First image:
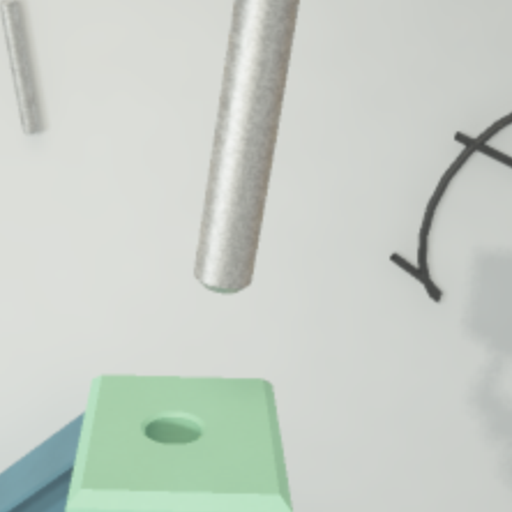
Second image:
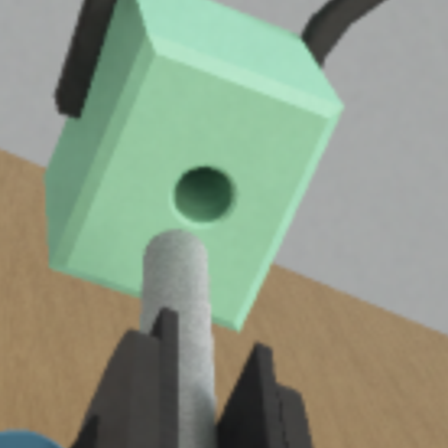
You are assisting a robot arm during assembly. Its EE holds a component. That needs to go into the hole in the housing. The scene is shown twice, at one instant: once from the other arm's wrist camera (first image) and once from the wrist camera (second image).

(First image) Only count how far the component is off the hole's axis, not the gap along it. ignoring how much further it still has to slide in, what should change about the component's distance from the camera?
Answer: make it closer
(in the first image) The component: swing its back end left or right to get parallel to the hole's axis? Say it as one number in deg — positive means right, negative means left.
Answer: -6
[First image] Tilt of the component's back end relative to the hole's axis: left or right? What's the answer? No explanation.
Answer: Right
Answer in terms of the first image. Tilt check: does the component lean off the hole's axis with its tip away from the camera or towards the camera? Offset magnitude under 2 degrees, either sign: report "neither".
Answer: neither
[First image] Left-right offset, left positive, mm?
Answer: -5.1 mm
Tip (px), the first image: [221, 286]
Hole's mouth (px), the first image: [173, 427]
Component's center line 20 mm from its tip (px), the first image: [248, 120]
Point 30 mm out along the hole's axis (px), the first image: [179, 193]
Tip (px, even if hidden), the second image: [175, 255]
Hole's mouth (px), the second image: [203, 196]
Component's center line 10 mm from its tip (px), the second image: [175, 291]
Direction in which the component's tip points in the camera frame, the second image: [0.00, -0.31, 0.95]
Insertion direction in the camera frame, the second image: [-0.10, -0.36, 0.93]
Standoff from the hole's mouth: 18.6 mm
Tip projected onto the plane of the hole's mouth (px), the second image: [160, 191]
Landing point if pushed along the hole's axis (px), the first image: [214, 423]
